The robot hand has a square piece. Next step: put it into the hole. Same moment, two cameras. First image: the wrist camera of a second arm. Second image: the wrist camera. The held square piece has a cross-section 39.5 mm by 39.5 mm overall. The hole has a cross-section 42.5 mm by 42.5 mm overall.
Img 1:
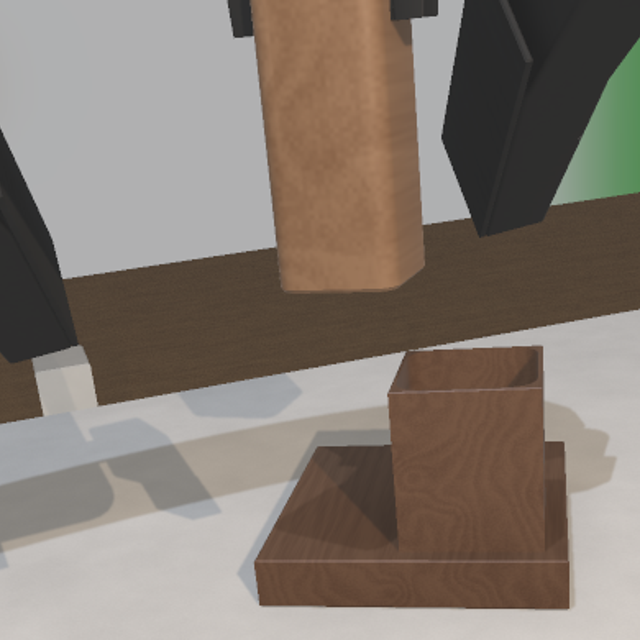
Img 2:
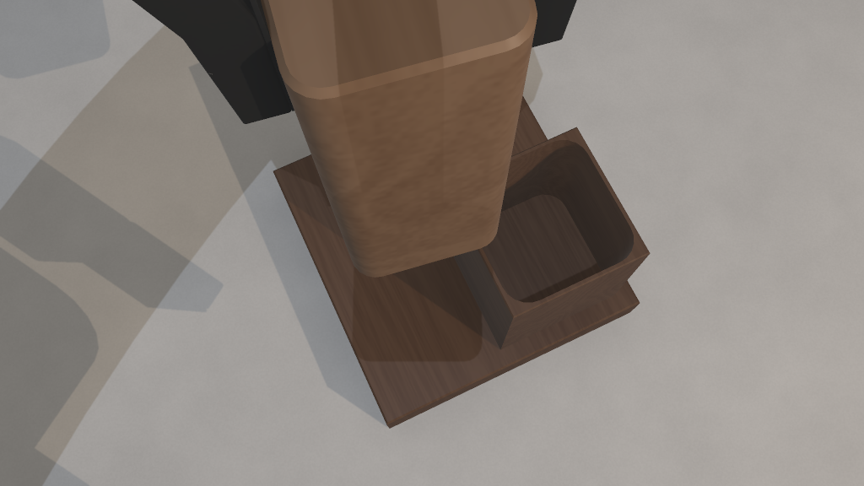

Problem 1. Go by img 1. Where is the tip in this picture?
[354, 280]
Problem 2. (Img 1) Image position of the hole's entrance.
[468, 367]
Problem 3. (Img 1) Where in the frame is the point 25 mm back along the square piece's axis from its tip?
[348, 200]
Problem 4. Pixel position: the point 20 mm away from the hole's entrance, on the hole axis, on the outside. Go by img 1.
[466, 304]
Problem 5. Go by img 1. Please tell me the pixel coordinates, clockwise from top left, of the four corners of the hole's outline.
[409, 351], [538, 346], [537, 386], [392, 391]
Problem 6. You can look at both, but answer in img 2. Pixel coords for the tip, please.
[411, 195]
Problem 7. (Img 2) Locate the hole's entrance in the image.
[546, 218]
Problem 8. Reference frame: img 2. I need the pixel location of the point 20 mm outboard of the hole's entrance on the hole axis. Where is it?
[555, 195]
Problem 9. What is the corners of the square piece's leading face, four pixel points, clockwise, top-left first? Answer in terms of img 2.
[326, 152], [457, 117], [498, 239], [361, 279]
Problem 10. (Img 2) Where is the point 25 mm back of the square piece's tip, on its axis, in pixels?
[406, 157]
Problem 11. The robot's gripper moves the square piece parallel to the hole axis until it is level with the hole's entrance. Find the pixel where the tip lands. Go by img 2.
[414, 226]
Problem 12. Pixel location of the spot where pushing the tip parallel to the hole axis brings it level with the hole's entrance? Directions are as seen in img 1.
[361, 359]
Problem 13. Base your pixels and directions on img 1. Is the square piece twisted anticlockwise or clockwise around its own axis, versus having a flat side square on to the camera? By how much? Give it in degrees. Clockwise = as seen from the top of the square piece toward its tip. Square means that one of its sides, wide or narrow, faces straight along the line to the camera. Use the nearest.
19.4° clockwise
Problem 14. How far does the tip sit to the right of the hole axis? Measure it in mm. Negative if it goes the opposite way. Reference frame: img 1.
-34
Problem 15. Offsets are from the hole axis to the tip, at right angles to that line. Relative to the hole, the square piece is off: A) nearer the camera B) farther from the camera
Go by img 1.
B
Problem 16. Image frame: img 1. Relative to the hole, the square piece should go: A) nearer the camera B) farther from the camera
A
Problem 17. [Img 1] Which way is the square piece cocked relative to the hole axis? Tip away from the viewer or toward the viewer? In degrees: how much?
0.7° toward
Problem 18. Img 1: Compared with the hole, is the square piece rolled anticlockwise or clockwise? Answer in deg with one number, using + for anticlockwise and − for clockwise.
-9.0
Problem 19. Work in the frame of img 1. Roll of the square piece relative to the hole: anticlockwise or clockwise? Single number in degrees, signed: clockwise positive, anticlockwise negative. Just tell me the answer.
9.0
